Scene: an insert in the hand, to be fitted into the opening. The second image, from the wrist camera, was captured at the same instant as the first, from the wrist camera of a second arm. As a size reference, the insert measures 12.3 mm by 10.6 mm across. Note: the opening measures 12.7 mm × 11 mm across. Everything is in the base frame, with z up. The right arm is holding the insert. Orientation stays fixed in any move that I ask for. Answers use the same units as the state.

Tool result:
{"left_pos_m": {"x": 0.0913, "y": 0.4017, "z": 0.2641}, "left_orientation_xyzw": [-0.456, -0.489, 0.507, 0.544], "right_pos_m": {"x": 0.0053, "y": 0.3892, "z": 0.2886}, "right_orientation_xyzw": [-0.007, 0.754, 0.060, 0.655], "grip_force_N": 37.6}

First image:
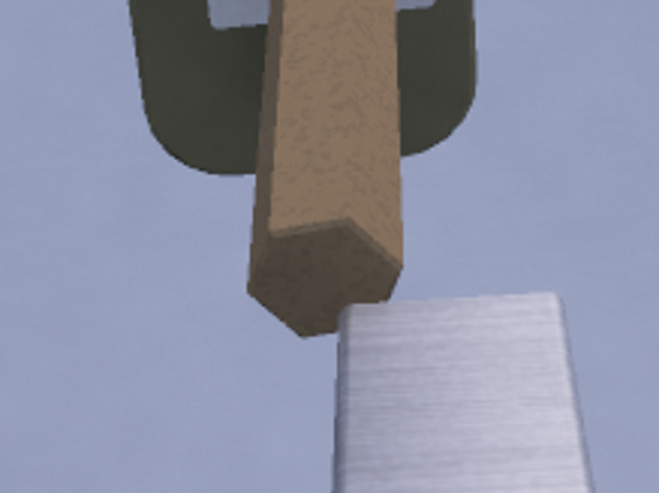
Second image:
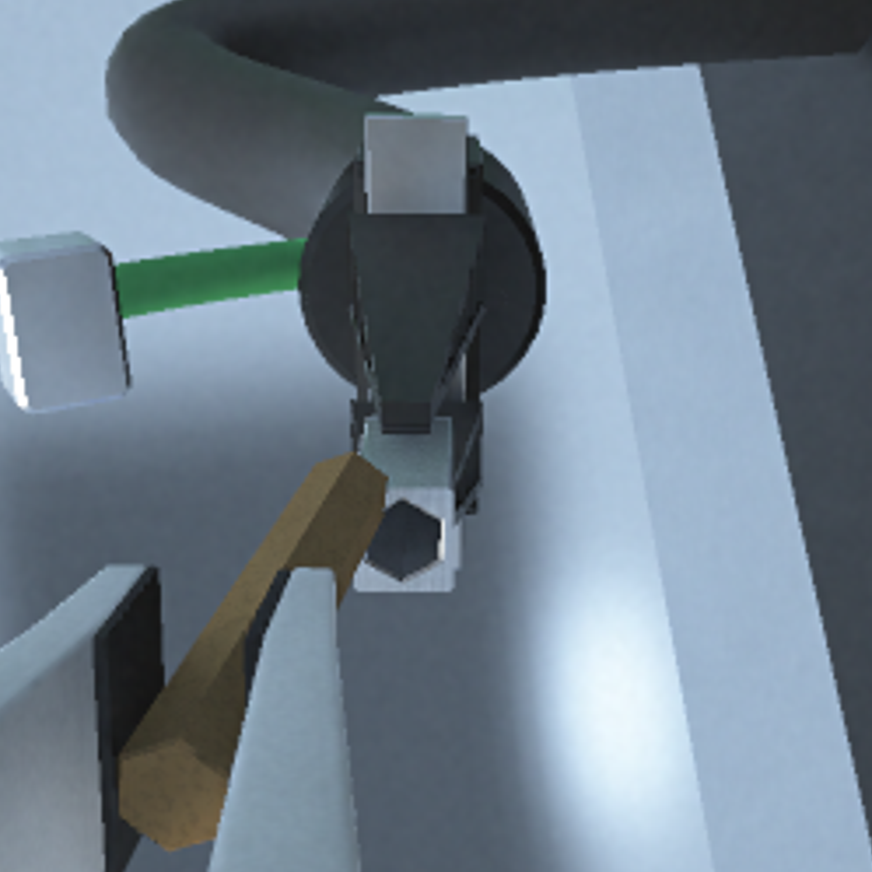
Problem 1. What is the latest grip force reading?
37.6 N
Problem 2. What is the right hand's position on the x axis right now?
0.0053 m
